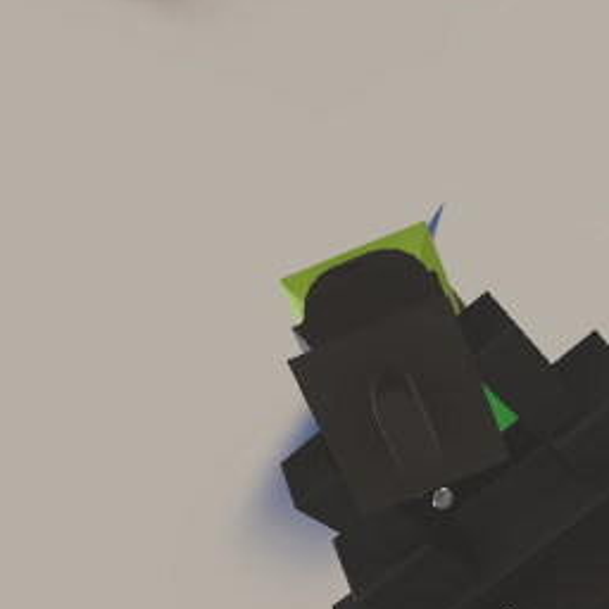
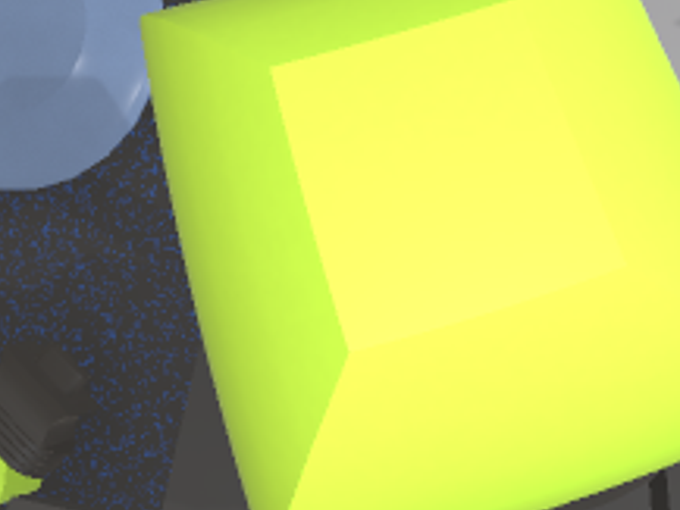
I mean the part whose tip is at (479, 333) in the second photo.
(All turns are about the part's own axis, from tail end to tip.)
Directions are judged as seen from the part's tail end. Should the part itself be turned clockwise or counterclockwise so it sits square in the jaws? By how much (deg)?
19 deg clockwise
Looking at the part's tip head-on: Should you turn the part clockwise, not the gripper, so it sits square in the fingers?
no
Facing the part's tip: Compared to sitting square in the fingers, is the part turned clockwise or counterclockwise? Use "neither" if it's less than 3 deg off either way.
clockwise
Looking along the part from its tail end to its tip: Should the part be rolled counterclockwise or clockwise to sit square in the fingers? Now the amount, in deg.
19 deg clockwise
